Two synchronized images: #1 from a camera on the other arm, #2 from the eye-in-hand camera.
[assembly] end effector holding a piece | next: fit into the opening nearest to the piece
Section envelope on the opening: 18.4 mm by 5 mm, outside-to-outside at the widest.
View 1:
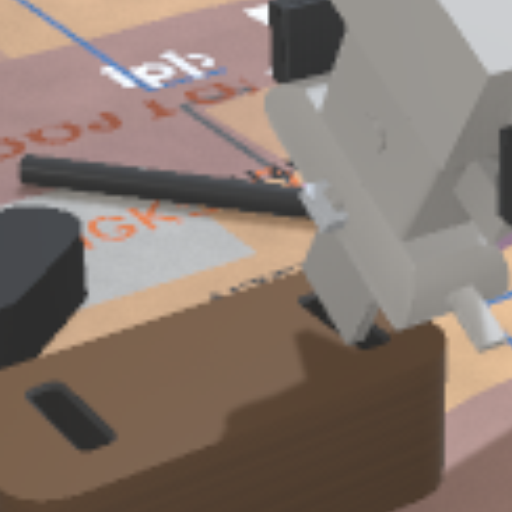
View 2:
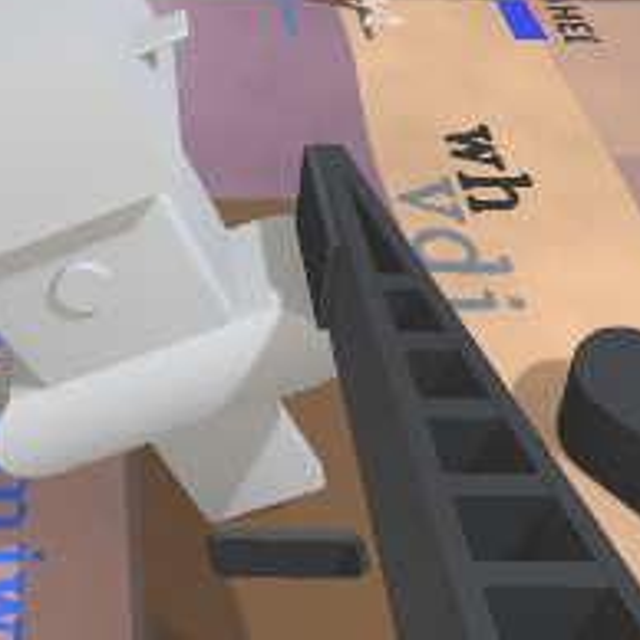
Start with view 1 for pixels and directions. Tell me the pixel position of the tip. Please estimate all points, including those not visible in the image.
(331, 304)

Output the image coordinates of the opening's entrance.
(343, 319)

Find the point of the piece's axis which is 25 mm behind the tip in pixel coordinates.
(374, 212)

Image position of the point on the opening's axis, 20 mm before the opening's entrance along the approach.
(342, 210)

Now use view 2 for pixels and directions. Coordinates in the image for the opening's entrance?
(288, 553)

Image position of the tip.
(267, 496)

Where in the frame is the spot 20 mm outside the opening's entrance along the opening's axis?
(303, 444)

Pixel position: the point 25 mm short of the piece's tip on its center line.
(181, 373)

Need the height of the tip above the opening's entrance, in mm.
5

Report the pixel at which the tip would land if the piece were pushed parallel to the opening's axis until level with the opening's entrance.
(263, 523)

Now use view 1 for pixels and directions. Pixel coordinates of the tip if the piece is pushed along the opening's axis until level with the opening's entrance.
(331, 333)

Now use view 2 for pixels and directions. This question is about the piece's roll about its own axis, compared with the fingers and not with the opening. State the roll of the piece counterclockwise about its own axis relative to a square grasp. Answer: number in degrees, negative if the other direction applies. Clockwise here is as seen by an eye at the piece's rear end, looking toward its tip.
-2

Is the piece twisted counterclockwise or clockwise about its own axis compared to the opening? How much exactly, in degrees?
2 degrees clockwise

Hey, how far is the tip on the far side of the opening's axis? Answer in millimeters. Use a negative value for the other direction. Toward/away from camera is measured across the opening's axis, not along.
3

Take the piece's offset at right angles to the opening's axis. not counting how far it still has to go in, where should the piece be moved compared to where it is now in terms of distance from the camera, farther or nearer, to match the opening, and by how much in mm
nearer, 3 mm

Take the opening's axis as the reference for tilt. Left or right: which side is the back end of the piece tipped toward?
Left

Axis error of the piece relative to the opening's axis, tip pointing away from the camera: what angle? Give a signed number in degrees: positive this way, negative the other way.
8

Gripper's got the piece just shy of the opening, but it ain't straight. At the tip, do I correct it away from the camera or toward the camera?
Toward

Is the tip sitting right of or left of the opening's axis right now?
Left

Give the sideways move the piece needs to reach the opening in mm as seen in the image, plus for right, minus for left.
+4 mm

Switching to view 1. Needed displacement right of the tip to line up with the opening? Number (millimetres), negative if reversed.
2

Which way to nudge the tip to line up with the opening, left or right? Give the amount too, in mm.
2 mm right

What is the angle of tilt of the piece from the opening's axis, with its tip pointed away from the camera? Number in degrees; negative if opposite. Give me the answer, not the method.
25

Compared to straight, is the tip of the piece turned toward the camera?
No
